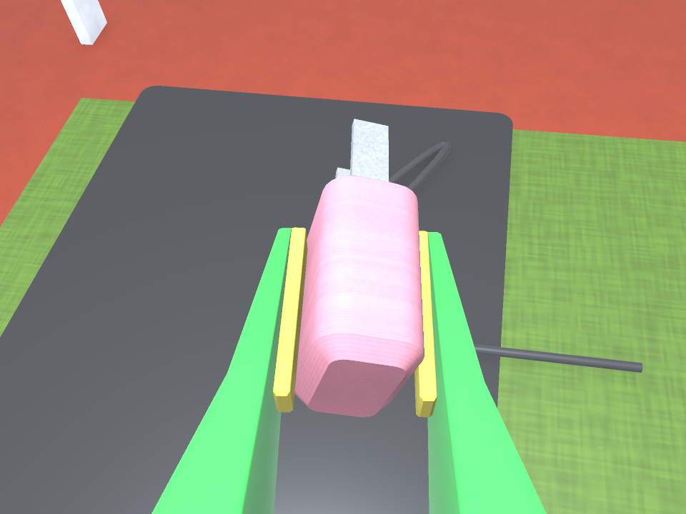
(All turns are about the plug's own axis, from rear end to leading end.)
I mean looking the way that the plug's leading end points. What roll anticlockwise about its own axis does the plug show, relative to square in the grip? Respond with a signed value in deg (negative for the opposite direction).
-14
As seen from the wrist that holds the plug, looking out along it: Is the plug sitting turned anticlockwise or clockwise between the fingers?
clockwise
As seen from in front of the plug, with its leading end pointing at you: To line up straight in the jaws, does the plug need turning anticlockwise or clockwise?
clockwise
